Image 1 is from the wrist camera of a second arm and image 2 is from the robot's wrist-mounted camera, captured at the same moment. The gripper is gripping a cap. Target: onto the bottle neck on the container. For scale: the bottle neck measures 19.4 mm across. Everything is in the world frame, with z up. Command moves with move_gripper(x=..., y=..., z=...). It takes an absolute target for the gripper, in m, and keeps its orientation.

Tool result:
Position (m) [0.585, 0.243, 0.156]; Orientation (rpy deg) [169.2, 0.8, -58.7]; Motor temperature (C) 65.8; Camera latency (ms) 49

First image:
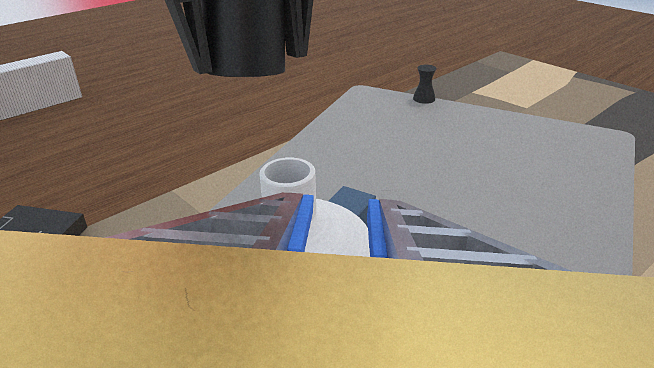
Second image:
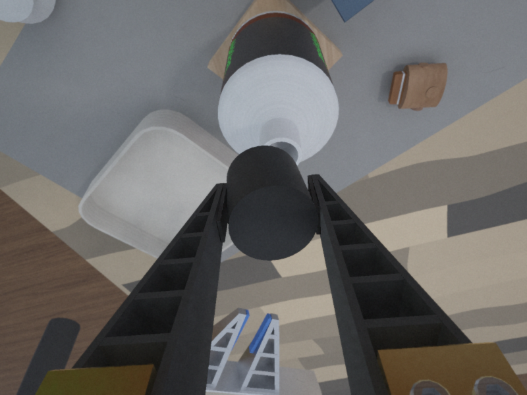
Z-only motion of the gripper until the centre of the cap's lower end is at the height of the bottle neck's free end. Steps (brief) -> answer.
Now at [0.585, 0.243, 0.156]
Move by [0.000, 0.000, -0.033]
x: 0.585 + 0.000 = 0.585
y: 0.243 + 0.000 = 0.243
z: 0.156 - 0.033 = 0.123
=> move_gripper(x=0.585, y=0.243, z=0.123)
